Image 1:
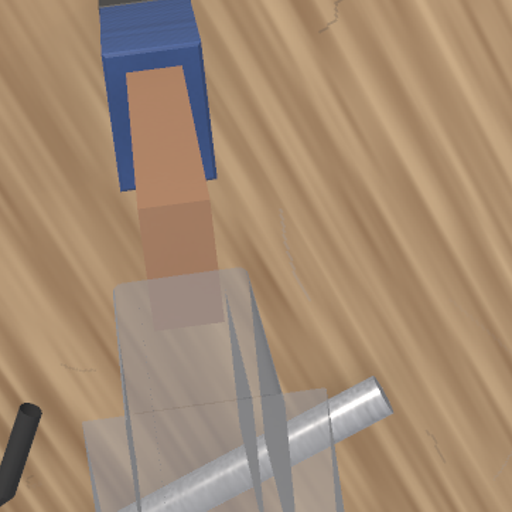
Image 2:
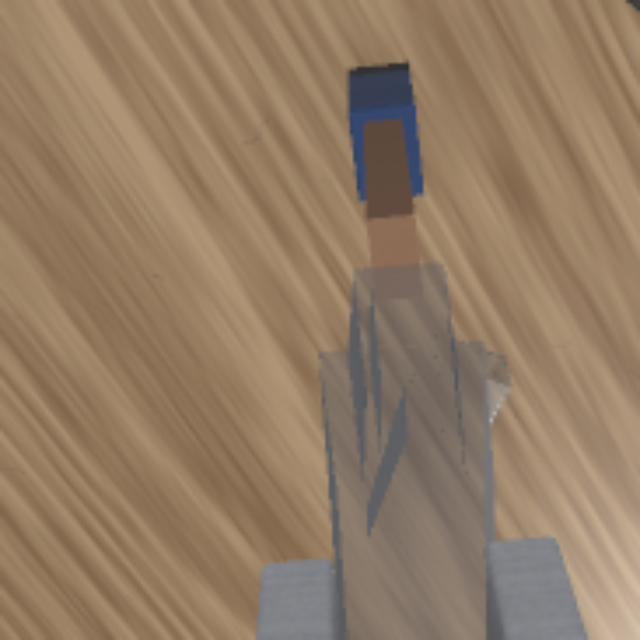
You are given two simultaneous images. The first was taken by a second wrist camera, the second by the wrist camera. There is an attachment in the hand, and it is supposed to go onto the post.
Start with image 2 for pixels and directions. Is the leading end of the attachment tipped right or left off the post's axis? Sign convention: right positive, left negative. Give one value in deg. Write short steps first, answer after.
Leading end at [404, 327]
50 mm back along its center line: [414, 577]
If it were straight, that would be at [428, 590]
The difference has a component of 12.6 px left
At about 9.29 px/mm, that's 12.6 / 9.29 = 1.4 mm
Its rear end leans asin(1.4 / 50) = 2° that way, so its leading end points right
Answer: 2
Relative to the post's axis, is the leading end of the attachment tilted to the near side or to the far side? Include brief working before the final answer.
If it were straight, the attachment would be seen about 33° from end-on
It's seen about 31° from end-on
Its rear end leans 33 - 31 = 2° to the near side, so its leading end points to the far side
Answer: Far side
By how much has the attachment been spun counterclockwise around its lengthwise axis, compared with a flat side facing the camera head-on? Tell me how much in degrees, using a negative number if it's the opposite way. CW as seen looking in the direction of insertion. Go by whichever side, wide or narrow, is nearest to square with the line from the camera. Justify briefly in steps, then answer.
Across its leading end, its midline runs from [359, 330] to [449, 324]
Square to the camera, that would run from [359, 328] to [449, 326]
So it's rolled about 3° counterclockwise
Answer: 3
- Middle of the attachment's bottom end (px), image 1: [190, 364]
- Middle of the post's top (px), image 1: [181, 266]
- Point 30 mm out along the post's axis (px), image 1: [201, 404]
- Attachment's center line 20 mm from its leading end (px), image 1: [212, 486]
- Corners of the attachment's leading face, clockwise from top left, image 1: [111, 283], [247, 264], [264, 442], [136, 460]
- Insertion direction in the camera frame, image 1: [-0.04, -0.28, 0.96]
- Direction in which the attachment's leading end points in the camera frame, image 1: [-0.07, -0.31, 0.95]
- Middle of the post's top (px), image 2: [395, 258]
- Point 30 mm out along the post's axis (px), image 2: [403, 356]
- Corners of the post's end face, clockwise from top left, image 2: [365, 219], [414, 214], [423, 296], [375, 300]
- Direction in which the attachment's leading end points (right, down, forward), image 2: [0.06, -0.28, 0.96]
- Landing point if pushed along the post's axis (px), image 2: [398, 258]
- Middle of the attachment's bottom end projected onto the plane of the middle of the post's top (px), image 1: [176, 266]
